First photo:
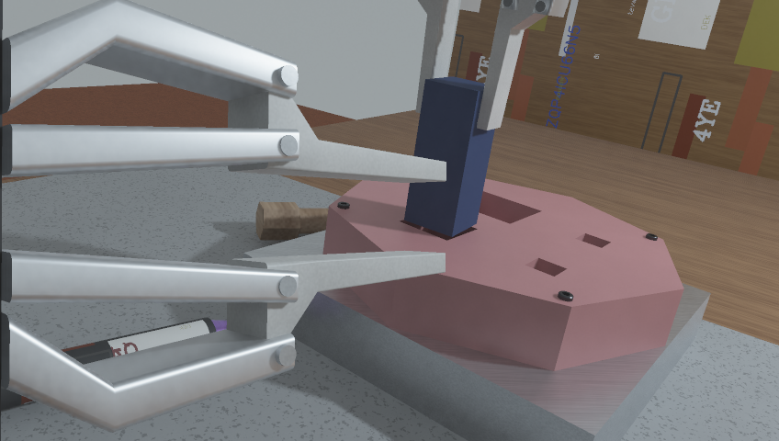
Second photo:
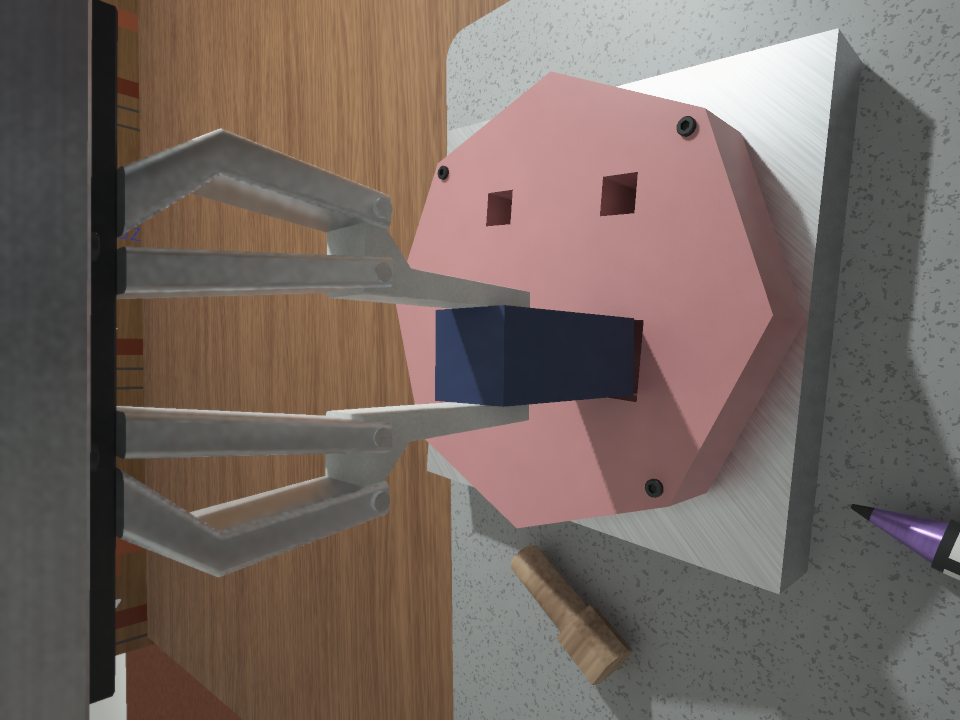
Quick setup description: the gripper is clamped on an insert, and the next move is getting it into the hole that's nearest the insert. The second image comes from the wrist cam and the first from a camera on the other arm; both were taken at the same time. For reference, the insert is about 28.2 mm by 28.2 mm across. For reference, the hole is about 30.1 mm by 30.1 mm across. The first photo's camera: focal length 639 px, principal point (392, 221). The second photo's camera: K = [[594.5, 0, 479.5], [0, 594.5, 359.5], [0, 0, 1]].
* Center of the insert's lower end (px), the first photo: (440, 221)
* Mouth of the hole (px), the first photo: (438, 225)
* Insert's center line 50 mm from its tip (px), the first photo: (457, 128)
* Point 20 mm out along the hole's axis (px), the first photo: (445, 188)
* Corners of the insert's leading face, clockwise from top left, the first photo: (404, 220), (430, 208), (476, 223), (451, 237)
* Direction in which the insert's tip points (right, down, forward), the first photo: [-0.13, 0.93, 0.35]
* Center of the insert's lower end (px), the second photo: (600, 356)
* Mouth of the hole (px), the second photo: (604, 357)
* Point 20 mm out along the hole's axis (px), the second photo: (574, 357)
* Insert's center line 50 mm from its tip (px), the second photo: (516, 355)
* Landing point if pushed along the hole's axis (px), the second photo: (602, 356)
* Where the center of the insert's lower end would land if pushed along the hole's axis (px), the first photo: (440, 225)

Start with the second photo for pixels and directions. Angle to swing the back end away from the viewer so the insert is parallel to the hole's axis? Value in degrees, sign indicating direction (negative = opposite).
+1

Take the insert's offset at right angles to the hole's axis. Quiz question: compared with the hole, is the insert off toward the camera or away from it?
Away from it

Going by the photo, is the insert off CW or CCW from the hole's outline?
It's off 5° CCW.
